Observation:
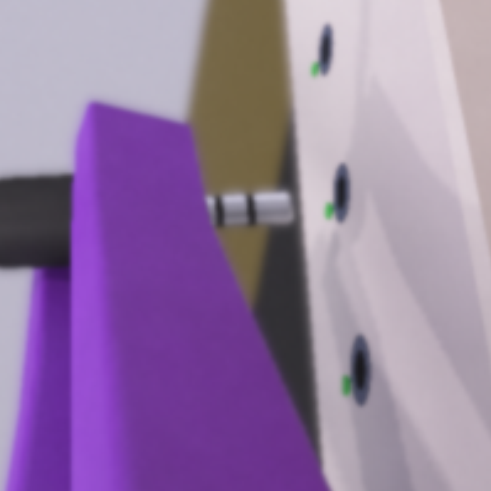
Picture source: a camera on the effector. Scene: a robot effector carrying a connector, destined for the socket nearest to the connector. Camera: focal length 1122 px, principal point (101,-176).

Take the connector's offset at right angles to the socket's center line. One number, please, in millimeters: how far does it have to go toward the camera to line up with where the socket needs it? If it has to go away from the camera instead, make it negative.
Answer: -3.2 mm

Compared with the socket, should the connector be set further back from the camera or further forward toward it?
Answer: Further back

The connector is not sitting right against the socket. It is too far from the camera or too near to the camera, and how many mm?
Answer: Too near to the camera, by 3.2 mm.

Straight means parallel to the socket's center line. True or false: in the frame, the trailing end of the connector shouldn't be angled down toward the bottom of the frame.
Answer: True

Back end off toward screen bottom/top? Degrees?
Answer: Toward screen bottom, 9°

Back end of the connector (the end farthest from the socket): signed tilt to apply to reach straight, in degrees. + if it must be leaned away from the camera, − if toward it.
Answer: -6°

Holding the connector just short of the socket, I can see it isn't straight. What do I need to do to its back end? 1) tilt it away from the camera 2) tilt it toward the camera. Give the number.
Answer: 2

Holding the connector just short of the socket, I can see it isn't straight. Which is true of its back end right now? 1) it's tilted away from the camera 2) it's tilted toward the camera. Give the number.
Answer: 1

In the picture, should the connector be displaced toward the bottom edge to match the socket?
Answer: No
